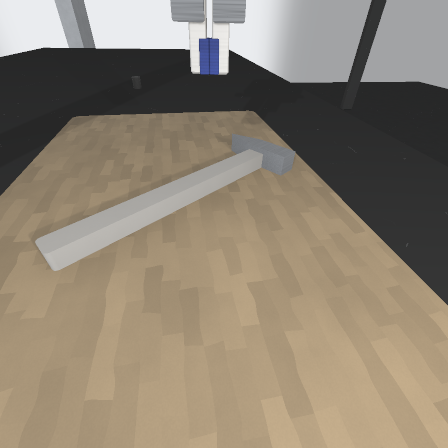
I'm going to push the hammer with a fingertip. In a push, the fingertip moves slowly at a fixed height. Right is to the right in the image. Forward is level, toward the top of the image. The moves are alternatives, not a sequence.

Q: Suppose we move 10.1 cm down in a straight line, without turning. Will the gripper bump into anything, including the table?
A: Yes.

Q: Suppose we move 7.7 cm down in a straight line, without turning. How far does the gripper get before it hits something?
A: All the way

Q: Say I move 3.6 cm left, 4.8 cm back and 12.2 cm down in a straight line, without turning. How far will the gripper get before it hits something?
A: About 9.4 cm

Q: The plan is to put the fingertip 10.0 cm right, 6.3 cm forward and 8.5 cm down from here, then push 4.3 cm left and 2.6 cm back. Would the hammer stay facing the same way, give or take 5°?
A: Yes.

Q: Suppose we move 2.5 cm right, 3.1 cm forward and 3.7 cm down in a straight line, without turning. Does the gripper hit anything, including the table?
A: No

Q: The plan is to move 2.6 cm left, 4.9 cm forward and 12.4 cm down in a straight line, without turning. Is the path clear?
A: No.
